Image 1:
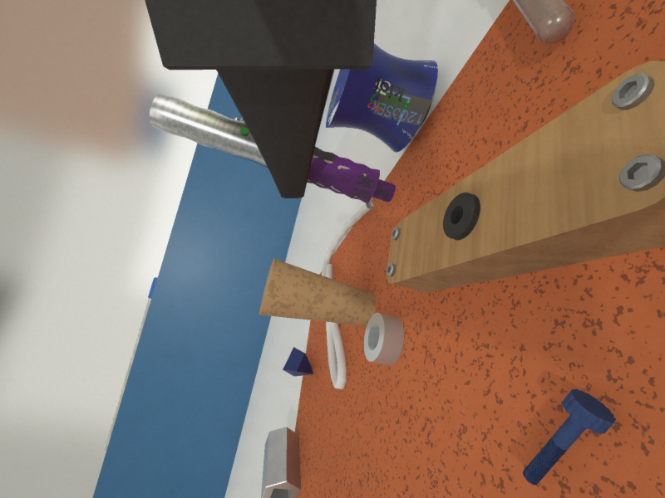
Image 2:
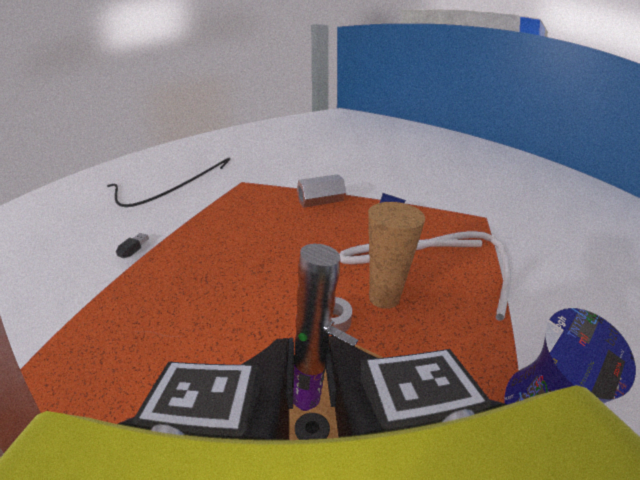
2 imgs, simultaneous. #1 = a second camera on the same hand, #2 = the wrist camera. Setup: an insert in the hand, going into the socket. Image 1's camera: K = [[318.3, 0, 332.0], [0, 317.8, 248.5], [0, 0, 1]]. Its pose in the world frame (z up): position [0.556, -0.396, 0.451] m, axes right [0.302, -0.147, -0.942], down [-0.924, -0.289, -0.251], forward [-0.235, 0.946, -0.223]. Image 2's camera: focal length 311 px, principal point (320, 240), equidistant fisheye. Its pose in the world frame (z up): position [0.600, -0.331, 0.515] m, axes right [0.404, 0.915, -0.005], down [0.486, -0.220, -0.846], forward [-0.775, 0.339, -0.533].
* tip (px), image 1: (391, 193)
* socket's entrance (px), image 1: (456, 215)
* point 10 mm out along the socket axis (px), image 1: (425, 204)
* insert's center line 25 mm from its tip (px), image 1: (299, 160)
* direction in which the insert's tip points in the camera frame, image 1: [0.94, 0.30, 0.15]
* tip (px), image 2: (305, 404)
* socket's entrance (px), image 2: (312, 427)
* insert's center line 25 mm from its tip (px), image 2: (309, 361)
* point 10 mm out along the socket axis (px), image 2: (311, 416)
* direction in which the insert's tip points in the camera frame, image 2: [-0.08, 0.85, 0.53]
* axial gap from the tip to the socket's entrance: 20.9 mm
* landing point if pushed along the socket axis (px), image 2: (307, 429)
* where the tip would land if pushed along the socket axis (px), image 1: (460, 215)
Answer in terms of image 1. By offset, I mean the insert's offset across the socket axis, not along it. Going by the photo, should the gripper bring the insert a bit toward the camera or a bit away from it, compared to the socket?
A bit away from the camera, 1.9 mm.
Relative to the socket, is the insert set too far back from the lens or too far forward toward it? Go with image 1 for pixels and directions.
Too far forward toward the lens, 1.9 mm.
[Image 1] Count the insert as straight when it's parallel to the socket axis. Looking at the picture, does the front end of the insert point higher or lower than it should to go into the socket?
lower
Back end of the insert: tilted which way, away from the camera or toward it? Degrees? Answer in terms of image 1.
Away from the camera, 4.7°
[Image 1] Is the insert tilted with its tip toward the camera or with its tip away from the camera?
It's tilted 4.7° with its tip toward the camera.
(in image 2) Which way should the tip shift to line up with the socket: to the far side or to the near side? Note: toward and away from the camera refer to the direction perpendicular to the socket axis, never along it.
far side
